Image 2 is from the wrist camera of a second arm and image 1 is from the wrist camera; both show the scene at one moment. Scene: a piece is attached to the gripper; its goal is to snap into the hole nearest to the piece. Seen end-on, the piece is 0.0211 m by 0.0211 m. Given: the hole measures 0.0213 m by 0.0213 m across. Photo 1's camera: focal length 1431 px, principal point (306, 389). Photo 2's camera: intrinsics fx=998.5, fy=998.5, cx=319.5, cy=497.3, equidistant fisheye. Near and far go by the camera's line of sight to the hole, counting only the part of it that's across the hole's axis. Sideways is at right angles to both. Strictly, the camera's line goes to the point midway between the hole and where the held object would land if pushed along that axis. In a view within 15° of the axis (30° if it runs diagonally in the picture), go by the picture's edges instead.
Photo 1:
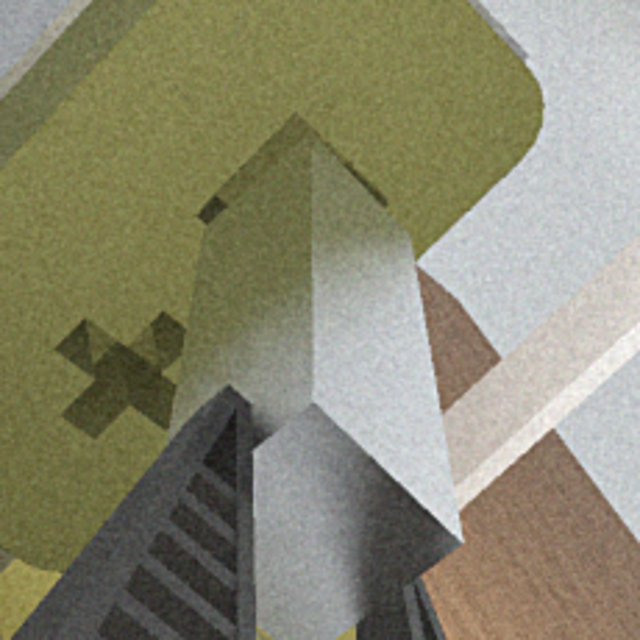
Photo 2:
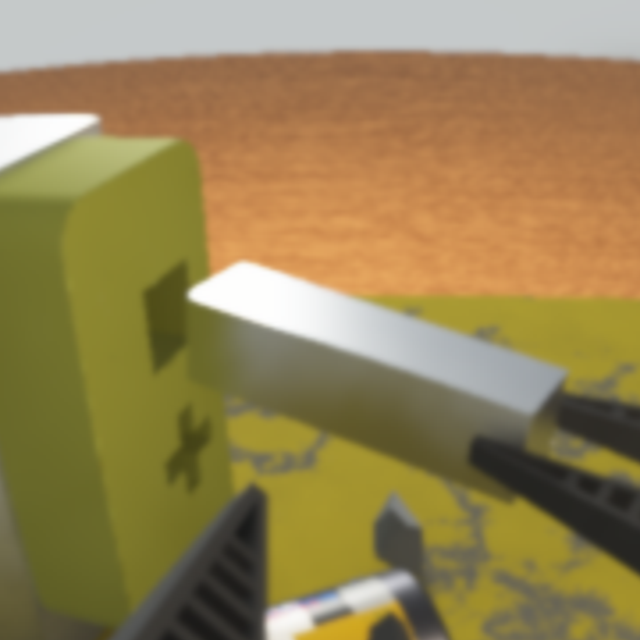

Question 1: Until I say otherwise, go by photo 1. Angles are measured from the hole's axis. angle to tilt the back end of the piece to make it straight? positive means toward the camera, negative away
-7°

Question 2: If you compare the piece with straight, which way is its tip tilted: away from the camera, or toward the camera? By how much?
Away from the camera, 7 degrees

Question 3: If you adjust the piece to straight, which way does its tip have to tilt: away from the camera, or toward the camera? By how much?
Toward the camera, 7 degrees

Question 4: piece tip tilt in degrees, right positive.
9

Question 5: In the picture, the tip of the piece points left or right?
right

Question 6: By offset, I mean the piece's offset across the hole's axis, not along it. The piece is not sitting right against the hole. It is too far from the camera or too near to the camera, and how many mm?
Too near to the camera, by 2.1 mm.

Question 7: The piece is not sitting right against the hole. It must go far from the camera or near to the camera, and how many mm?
Far from the camera, by 2.1 mm.

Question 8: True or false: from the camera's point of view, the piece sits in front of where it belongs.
True
